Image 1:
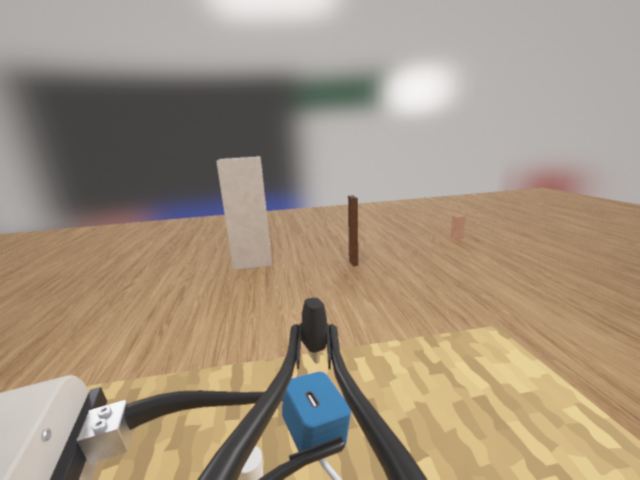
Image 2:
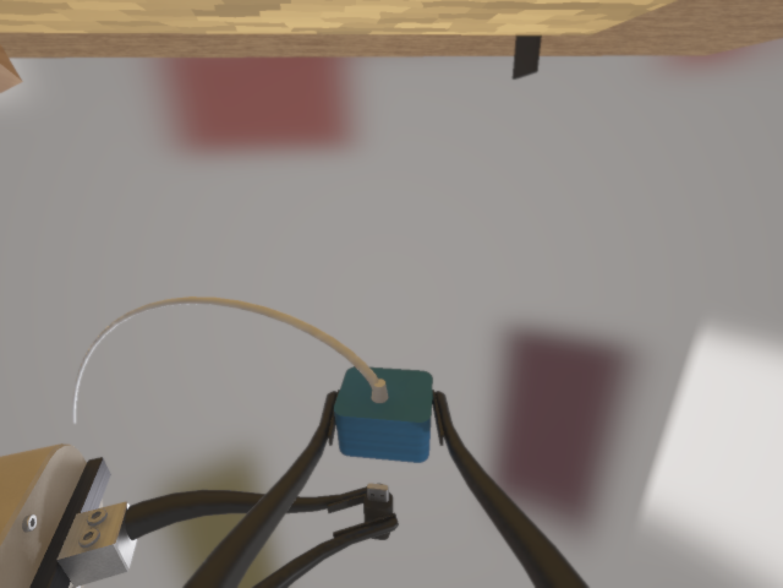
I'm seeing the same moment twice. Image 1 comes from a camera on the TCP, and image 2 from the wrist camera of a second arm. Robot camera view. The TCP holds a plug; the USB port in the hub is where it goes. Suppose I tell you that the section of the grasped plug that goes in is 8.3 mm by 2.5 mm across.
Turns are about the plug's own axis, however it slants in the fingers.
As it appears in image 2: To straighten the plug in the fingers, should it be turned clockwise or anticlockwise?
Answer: Anticlockwise
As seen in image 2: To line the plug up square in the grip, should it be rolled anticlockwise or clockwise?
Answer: Anticlockwise
